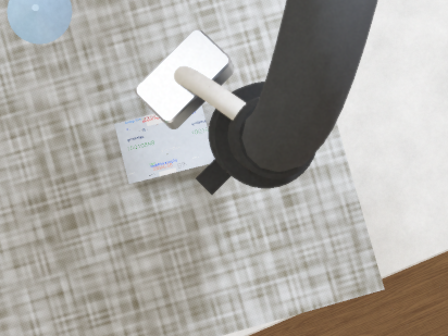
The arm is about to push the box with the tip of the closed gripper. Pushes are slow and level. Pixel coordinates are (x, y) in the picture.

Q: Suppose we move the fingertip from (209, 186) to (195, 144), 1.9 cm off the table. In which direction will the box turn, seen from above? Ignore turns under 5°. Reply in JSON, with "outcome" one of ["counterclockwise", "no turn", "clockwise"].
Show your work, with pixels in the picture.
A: In the picture, it goes mostly up.
The center of mass is at (166, 143).
The push's line passes right of the center of mass.
Pushing up, right of the center of mass, turns it counterclockwise.
Answer: {"outcome": "counterclockwise"}
